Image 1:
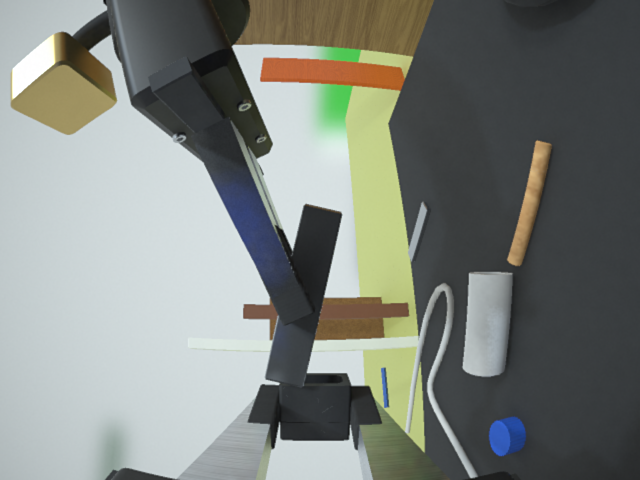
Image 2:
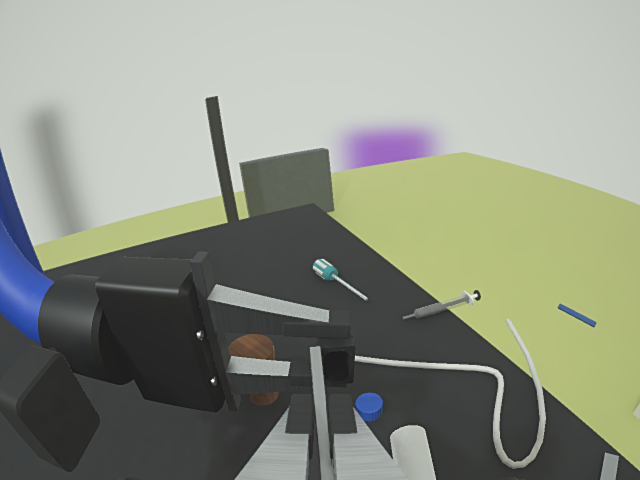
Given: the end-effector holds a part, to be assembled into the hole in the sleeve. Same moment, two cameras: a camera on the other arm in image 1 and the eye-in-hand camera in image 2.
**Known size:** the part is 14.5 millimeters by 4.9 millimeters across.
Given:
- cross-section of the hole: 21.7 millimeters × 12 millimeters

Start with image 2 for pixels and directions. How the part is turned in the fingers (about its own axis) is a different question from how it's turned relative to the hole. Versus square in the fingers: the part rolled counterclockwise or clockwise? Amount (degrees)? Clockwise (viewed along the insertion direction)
2 degrees counterclockwise
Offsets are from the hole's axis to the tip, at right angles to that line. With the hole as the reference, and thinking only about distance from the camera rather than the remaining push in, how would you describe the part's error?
Closer to the camera than the target
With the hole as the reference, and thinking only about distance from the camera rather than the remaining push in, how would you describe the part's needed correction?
Further from the camera
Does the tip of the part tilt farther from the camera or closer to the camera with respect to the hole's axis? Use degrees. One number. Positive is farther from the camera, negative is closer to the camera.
-12
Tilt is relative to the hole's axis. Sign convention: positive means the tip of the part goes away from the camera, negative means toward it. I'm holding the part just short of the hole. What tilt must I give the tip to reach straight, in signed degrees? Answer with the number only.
12
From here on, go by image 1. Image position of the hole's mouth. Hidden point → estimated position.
(315, 379)
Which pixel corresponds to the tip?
(283, 382)
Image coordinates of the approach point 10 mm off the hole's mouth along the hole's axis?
(315, 355)
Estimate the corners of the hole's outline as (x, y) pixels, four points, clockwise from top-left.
(288, 374), (341, 374), (343, 383), (286, 383)
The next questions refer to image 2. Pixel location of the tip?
(315, 353)
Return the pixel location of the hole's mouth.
(336, 366)
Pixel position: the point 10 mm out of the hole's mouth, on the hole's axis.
(339, 381)
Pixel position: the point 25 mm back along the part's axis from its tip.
(320, 401)
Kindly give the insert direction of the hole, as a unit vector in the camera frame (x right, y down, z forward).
[-0.07, -0.41, 0.91]
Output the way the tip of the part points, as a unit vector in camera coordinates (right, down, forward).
[-0.08, -0.60, 0.80]
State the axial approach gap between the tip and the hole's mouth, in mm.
1.6
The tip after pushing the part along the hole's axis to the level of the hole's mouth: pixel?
(315, 351)
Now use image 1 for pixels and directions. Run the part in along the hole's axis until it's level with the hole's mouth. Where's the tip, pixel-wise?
(283, 386)
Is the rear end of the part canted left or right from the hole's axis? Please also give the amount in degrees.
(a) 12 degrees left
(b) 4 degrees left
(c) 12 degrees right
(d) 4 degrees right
c
